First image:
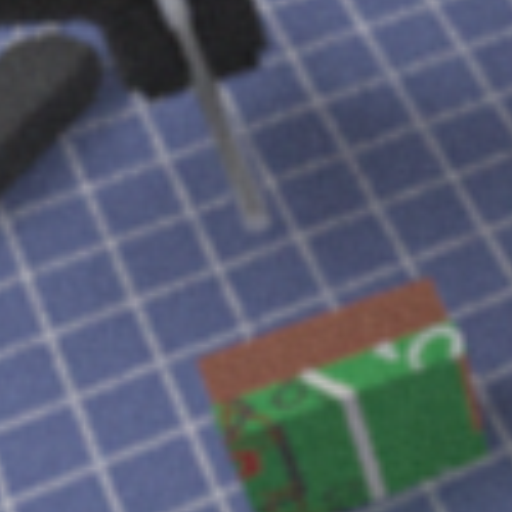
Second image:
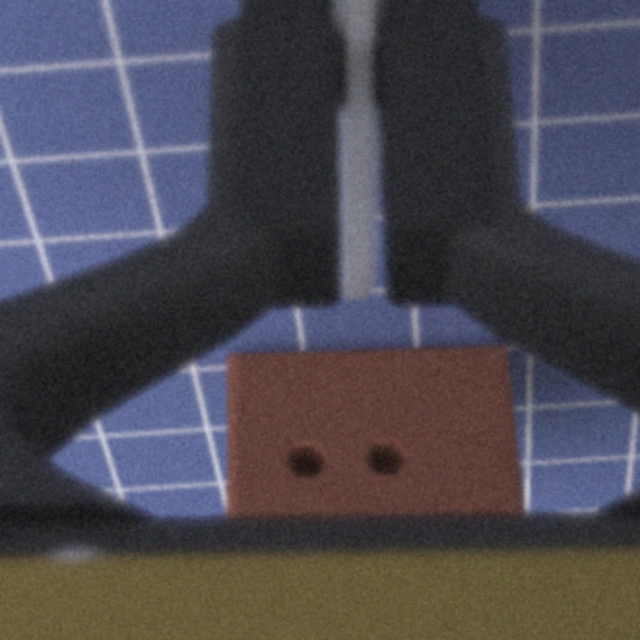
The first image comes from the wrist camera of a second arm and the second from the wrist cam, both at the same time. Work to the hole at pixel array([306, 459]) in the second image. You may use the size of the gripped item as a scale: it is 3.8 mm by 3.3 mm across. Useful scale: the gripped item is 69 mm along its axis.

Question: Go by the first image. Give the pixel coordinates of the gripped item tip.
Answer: (259, 225)
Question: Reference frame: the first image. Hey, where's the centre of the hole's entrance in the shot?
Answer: (275, 375)
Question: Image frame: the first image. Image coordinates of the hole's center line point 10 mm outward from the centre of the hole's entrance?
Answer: (255, 322)
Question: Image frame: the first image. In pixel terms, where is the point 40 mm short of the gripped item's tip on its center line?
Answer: (183, 29)
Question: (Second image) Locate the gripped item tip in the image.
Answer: (355, 285)
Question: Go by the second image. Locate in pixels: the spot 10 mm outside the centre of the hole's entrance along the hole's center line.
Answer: (304, 409)
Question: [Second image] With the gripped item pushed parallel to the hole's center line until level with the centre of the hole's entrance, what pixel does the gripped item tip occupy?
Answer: (354, 442)
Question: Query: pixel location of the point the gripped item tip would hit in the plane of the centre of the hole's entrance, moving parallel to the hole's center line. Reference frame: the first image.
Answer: (316, 370)
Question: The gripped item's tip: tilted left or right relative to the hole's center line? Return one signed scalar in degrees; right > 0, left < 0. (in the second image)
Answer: 0
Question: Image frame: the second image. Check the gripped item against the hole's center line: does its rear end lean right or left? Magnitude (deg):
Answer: 0°
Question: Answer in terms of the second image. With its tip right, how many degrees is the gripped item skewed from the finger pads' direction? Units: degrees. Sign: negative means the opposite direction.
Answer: 0
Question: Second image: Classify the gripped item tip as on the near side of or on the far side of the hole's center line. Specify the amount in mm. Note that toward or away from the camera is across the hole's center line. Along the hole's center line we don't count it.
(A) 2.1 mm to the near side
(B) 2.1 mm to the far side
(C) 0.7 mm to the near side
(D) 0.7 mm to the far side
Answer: B
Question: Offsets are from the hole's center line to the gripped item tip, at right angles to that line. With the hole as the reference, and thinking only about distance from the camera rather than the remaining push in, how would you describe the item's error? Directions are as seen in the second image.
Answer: Further from the camera than the target
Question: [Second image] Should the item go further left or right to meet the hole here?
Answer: left
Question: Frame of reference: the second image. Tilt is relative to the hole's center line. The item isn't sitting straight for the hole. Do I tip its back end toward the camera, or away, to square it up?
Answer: Away
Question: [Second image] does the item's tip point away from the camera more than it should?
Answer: yes
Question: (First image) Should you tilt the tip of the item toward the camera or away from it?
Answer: toward
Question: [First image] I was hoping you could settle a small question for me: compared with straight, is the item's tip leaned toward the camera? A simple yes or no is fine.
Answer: No
